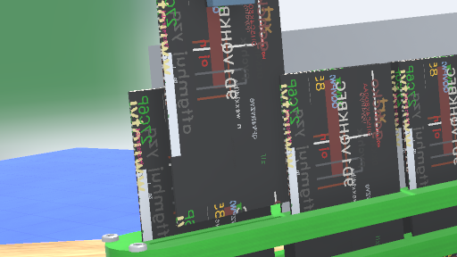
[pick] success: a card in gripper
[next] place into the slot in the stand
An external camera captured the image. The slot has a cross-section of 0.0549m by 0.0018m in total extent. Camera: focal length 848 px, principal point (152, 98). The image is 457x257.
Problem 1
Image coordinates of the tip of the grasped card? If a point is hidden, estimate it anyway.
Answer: (238, 212)
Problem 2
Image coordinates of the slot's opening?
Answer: (218, 229)
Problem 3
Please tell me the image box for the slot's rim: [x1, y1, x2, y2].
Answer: [149, 216, 281, 244]
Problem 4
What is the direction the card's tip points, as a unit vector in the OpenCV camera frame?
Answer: [0.09, 0.99, 0.05]
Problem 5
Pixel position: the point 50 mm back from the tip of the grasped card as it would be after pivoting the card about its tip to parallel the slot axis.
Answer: (226, 72)
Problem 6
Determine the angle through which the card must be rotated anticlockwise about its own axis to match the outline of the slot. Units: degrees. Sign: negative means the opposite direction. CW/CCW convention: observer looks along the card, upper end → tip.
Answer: -6
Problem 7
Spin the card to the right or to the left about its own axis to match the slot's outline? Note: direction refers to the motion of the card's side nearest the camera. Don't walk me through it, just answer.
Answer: left
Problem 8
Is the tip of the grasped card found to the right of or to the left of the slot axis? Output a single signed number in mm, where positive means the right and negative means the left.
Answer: 7.8
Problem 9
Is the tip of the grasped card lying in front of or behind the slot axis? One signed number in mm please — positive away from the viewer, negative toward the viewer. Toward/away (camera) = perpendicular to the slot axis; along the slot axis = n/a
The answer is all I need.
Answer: 3.8
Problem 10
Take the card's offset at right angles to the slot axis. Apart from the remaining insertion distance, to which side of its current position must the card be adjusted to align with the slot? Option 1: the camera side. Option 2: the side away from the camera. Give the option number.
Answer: 1
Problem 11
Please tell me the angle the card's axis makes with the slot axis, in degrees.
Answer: 0°
